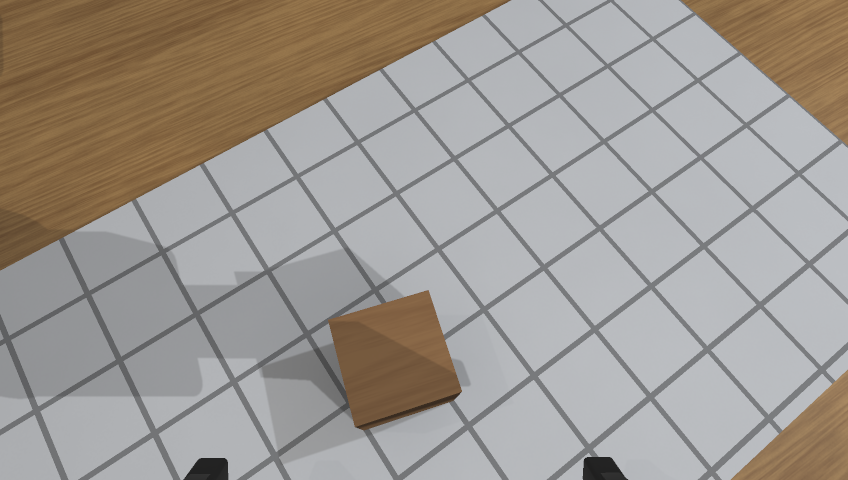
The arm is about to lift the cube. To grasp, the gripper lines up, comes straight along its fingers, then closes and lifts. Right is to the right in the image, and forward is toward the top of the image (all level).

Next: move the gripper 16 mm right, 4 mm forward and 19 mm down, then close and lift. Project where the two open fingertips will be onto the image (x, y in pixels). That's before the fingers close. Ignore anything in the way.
(301, 452) and (611, 451)

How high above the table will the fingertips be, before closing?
20 mm

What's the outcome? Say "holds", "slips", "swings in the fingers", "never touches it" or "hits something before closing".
never touches it

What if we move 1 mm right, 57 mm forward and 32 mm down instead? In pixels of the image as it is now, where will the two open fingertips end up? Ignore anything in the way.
(282, 298) and (541, 300)
